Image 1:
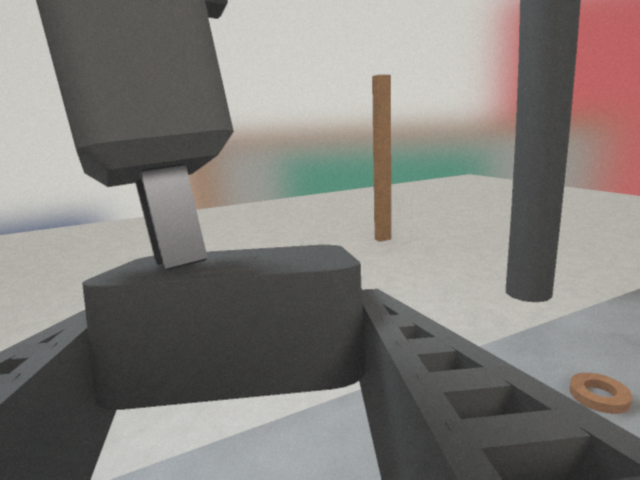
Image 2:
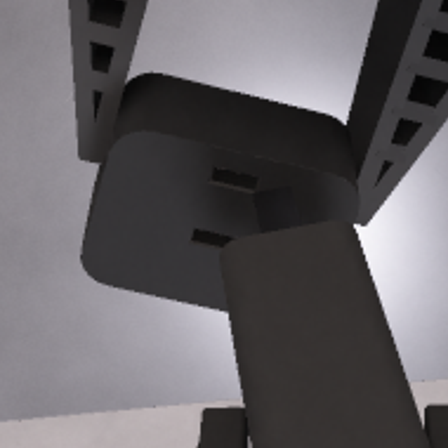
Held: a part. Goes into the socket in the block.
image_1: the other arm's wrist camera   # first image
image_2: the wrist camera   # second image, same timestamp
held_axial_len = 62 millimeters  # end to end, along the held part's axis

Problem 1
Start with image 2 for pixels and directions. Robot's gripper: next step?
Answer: Tilt the part's tail end 8° left and 3° towards the camera, pivoting on its tip. Turn it 23° clockwise, as seen from its tail end. Shift the part 8 mm left and 1 mm towards the camera. Then push it straight in.
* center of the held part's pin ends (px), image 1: [180, 262]
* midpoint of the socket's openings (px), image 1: [233, 264]
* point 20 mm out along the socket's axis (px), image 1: [224, 145]
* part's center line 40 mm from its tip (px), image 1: [118, 14]
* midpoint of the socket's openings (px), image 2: [224, 211]
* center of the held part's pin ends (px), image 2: [275, 221]
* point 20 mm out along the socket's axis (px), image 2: [222, 293]
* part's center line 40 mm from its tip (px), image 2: [324, 415]
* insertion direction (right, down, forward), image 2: [0.00, -0.43, 0.90]
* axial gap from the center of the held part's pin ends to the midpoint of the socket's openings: 1 mm
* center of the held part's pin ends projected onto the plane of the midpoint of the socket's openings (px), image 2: [275, 217]
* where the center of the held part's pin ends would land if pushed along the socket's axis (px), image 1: [180, 268]
